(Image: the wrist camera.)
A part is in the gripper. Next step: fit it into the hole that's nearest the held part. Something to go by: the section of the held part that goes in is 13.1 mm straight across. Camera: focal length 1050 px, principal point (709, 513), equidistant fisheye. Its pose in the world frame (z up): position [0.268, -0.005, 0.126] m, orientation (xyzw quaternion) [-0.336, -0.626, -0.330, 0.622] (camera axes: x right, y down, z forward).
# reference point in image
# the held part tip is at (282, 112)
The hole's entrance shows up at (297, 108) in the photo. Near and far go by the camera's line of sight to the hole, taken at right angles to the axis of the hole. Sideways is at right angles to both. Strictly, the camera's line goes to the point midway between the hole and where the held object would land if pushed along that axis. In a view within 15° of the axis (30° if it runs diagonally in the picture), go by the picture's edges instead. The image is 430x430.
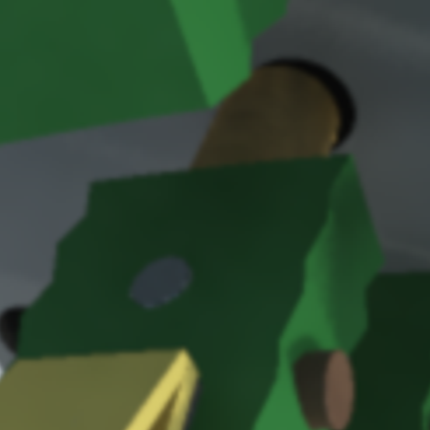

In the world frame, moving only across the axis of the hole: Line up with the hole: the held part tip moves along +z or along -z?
+z
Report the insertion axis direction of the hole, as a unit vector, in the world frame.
[-1.00, 0.00, 0.00]
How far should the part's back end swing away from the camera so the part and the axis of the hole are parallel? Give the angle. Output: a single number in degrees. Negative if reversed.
-2
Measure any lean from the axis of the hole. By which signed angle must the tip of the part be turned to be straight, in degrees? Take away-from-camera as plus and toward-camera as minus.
+2°
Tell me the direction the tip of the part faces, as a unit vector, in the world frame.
[-1.00, -0.04, 0.00]
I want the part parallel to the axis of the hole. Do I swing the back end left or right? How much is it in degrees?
2° left
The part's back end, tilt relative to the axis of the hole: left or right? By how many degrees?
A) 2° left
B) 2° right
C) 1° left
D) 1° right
B
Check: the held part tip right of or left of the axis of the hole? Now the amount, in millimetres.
1 mm left
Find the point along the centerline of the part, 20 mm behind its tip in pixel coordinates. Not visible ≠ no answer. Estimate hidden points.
(227, 240)
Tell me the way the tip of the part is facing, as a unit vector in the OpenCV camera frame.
[0.00, -0.85, 0.52]
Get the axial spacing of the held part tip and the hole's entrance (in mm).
0
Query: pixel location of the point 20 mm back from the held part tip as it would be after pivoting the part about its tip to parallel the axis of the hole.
(223, 234)
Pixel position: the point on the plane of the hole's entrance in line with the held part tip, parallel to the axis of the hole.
(283, 110)
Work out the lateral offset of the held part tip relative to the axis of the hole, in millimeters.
2
